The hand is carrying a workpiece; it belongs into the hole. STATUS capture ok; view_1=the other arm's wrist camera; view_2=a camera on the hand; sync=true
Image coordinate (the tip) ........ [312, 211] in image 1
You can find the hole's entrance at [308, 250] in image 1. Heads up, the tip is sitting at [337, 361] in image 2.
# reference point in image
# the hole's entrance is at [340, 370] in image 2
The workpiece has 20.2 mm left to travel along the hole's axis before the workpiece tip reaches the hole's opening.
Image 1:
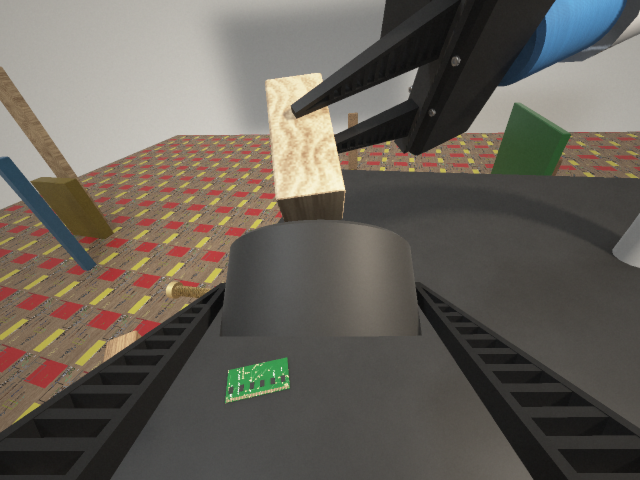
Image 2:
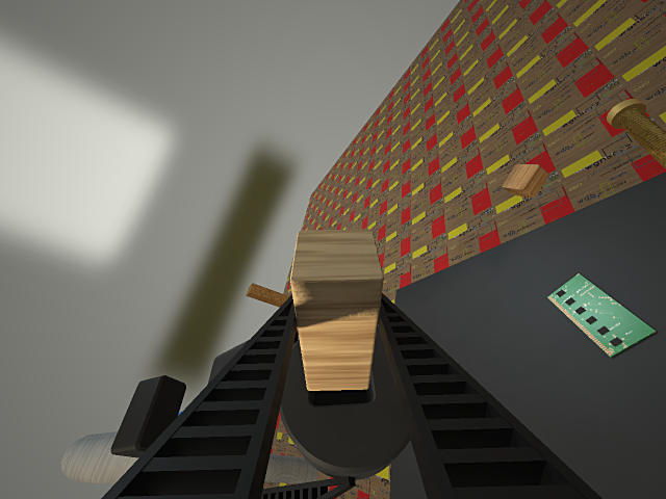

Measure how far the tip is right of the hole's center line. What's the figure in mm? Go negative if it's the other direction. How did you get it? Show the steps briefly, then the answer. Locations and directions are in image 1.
Tip at [312, 211], hole at [308, 250]
Gap along the axis ≈ 20.2 mm
Pushed straight in, it lands at [312, 249]
Its miss has a component of 4.6 px right
Scale that way ≈ 2.11 px/mm
Offset = 4.6 / 2.11 = 2.2 mm
So: 2.2
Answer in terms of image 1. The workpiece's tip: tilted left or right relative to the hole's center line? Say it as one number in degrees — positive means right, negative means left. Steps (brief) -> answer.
Tip at [312, 211]
50 mm back along its center line: [301, 133]
If it were straight, that would be at [313, 131]
The difference has a component of 12.2 px left
At about 1.77 px/mm, that's 12.2 / 1.77 = 6.9 mm
Its tail end leans asin(6.9 / 50) = 8° that way, so its tip points right
So: 8
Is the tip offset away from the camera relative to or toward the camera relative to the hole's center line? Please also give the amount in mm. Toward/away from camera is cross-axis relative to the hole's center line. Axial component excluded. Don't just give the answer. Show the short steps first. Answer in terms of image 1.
Image 1: tip at [312, 211], hole at [308, 250]
Image 2: tip at [337, 361], hole at [340, 370]
Let g be the gap along the axis, d the offset away from image 1's camera, and s the offset to the right in image 1
s ≈ 2.2 mm
In image 1 it looks 19.8 mm out along the axis: 0.95 g - 0.3 d = 19.8
In image 2 it looks -1.5 mm across the axis (right is positive): 1.0 d + 0.09 s = -1.5
Solving: g = 20.3 mm, d = -1.7 mm
So: Toward, 1.7 mm
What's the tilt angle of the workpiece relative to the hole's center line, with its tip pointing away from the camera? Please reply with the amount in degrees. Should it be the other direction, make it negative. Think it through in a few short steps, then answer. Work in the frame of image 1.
Tip at [312, 211]
50 mm back along its center line: [301, 133]
If it were straight, that would be at [313, 131]
The difference has a component of 1.5 px away from the camera
At about 1.3 px/mm, that's 1.5 / 1.3 = 1.2 mm
Its tail end leans asin(1.2 / 50) = 1° that way, so its tip points toward the camera
So: -1
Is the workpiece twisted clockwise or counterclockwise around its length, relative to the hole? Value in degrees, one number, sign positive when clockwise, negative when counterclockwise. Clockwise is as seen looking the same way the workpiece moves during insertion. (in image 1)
2
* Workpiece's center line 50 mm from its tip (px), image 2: [336, 298]
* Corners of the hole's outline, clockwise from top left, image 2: [310, 344], [365, 340], [374, 401], [310, 406]
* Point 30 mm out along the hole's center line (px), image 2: [339, 348]
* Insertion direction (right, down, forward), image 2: [0.03, 0.71, 0.71]
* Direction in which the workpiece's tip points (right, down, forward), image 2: [0.02, 0.80, 0.60]
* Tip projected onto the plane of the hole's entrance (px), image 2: [337, 374]
